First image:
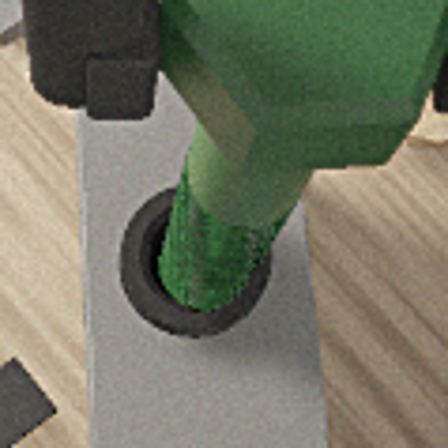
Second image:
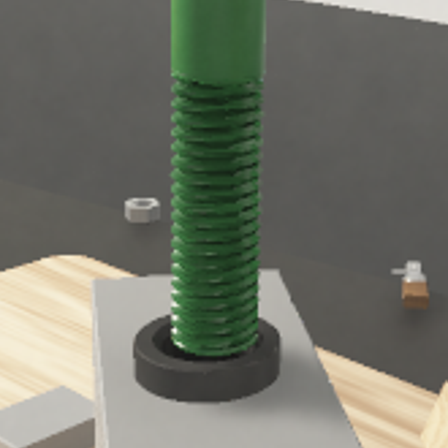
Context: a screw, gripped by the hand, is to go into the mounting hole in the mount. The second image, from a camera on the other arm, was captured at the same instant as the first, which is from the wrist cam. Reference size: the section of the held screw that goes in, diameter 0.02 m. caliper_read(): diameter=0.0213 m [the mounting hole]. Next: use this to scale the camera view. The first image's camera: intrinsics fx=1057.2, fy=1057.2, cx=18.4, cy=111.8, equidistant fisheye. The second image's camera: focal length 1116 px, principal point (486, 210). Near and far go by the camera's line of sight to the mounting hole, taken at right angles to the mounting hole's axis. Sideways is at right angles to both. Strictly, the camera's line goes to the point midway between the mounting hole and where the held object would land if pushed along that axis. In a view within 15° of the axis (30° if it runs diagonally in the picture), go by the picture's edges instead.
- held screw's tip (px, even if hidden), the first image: (203, 267)
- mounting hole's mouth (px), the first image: (196, 255)
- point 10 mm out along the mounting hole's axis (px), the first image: (201, 243)
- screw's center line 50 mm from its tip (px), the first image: (235, 195)
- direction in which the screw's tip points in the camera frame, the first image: [0.06, 0.39, 0.92]
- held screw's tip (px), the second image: (215, 338)
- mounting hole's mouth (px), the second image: (208, 337)
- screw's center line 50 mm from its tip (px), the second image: (217, 131)
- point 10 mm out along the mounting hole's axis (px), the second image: (208, 298)
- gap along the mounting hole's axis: 1.1 mm
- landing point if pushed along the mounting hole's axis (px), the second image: (215, 342)
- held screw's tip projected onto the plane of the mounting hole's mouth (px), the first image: (203, 268)
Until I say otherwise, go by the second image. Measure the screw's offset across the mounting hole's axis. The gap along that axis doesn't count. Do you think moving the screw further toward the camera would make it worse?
Yes
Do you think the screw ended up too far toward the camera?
Yes
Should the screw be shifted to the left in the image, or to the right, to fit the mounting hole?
It should be shifted to the left.
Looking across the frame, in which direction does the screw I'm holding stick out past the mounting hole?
To the right.
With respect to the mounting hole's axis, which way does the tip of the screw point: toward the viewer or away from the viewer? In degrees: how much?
0°
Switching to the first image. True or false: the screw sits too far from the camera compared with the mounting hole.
False
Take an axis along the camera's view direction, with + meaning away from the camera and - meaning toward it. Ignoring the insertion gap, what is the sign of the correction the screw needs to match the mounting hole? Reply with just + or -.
+
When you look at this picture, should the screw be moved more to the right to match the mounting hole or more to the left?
left
